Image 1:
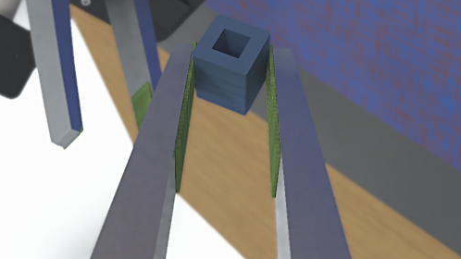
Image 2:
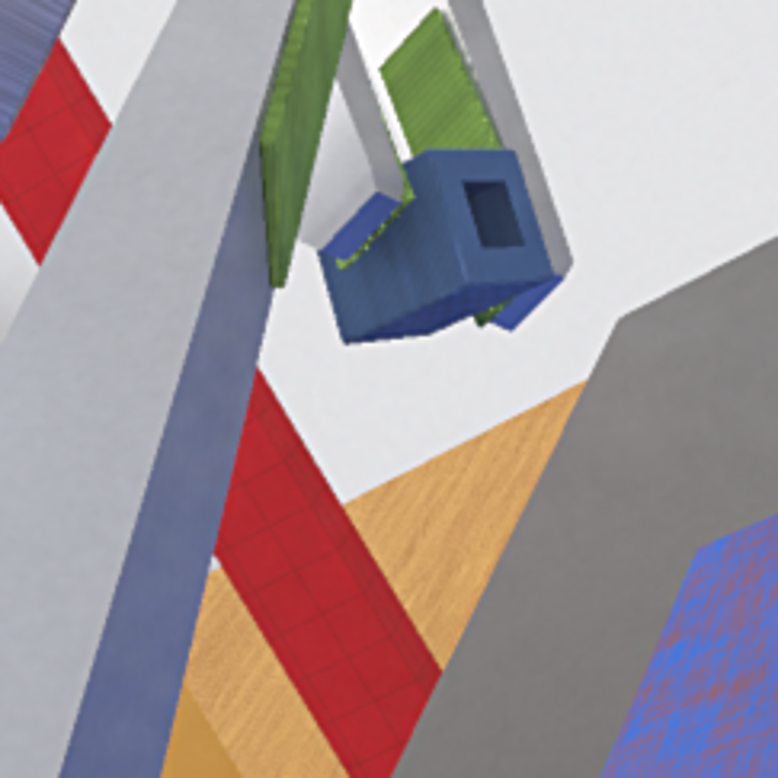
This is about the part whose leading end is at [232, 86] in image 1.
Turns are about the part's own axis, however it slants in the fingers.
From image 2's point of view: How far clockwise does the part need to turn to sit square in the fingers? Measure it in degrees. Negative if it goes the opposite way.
23.4
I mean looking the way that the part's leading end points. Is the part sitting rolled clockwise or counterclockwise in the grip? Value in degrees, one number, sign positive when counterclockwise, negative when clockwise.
-23.4
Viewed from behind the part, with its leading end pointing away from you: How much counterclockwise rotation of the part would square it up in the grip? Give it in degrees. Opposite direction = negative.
23.4
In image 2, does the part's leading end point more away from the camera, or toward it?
toward
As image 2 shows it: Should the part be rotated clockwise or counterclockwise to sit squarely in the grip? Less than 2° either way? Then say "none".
clockwise
